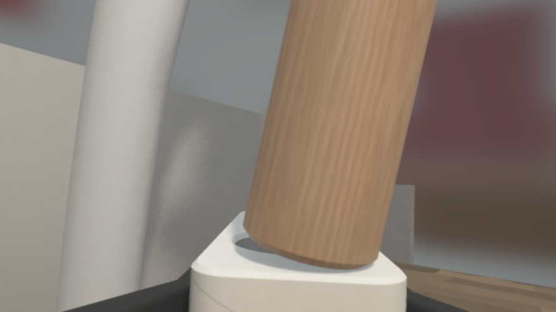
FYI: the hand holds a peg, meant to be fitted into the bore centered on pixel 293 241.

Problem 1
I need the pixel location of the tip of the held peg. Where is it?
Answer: (307,245)
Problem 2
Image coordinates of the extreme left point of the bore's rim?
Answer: (236,237)
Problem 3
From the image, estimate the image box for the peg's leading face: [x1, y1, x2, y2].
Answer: [249, 226, 366, 269]
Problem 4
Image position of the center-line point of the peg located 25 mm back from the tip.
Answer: (330,141)
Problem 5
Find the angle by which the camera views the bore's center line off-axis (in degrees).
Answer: 79°
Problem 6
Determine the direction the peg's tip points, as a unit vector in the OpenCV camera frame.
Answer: [-0.21, 0.98, 0.04]
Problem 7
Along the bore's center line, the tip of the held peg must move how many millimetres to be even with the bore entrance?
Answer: 3 mm
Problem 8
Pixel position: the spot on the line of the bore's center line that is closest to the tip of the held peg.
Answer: (293,231)
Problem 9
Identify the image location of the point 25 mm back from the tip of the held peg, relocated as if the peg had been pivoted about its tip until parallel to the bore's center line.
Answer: (311,139)
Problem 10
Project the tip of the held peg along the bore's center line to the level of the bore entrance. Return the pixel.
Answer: (306,257)
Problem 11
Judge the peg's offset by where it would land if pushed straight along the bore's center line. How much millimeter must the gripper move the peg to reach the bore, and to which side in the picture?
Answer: 4 mm to the left
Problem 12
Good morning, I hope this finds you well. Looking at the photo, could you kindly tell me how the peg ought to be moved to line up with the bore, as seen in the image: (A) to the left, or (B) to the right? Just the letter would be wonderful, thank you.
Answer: A
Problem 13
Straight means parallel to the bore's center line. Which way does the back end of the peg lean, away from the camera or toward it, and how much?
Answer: Toward the camera, 4 degrees.
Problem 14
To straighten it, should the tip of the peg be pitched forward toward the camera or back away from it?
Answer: The tip should be pitched forward toward the camera.
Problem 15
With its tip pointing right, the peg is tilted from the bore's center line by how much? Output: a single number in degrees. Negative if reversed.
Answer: -10
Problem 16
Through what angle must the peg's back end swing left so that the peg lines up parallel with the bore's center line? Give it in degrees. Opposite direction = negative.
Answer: 10
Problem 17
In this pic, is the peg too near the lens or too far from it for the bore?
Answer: Too near
